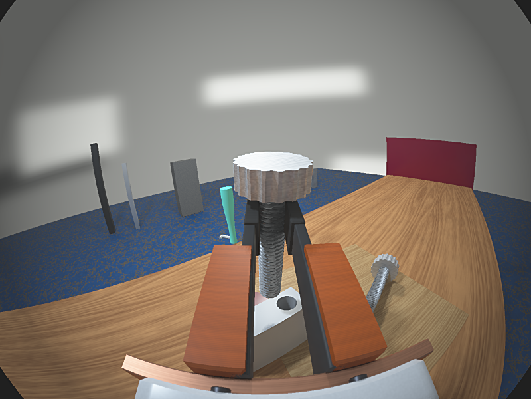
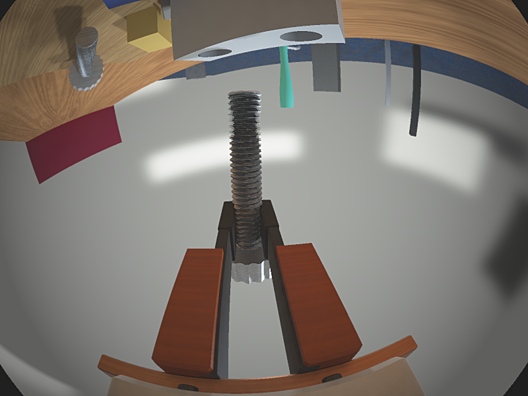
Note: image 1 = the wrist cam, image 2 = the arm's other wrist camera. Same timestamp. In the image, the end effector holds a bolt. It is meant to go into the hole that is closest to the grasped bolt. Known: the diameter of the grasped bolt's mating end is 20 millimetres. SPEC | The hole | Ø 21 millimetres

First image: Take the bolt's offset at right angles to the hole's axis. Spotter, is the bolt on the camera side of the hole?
Yes
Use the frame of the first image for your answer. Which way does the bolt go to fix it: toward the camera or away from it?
Away from the camera, 8.9 mm.
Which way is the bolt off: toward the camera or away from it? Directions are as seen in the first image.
Toward the camera, 8.9 mm.
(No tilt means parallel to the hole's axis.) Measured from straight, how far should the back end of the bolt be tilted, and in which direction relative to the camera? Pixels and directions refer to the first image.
9°, away from the camera
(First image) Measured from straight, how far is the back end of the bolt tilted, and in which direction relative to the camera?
9°, toward the camera
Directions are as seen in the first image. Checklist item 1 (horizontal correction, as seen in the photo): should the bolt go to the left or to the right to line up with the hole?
Right
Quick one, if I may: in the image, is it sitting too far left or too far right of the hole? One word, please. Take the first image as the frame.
left
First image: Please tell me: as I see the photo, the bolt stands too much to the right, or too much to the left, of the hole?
Too much to the left
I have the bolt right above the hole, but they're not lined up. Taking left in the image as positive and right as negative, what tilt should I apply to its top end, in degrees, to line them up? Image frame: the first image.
5°
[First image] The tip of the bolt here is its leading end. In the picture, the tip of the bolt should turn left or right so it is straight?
right
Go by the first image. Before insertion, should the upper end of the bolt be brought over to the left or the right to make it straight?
left
